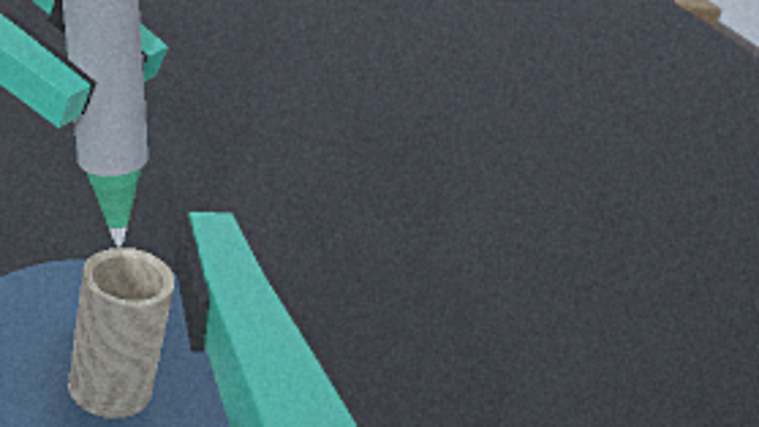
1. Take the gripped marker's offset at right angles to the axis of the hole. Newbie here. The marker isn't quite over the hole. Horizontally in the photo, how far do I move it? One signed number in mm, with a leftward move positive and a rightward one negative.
-4.1 mm
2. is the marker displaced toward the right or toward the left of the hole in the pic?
toward the left
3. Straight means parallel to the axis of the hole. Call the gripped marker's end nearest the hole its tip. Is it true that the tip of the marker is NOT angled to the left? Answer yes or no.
yes
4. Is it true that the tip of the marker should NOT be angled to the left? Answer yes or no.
no
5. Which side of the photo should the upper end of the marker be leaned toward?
The right.
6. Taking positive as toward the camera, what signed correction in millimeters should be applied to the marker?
+2.7 mm
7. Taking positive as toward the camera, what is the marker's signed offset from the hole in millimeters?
-2.7 mm
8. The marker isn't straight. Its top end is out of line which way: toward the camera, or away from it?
away
